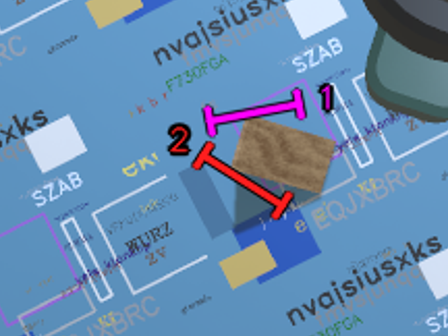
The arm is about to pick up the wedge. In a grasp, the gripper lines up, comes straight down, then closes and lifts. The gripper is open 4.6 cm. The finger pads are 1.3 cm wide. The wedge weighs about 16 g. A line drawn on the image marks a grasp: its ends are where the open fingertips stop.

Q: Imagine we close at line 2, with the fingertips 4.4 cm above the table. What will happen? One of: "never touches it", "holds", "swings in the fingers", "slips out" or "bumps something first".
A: never touches it
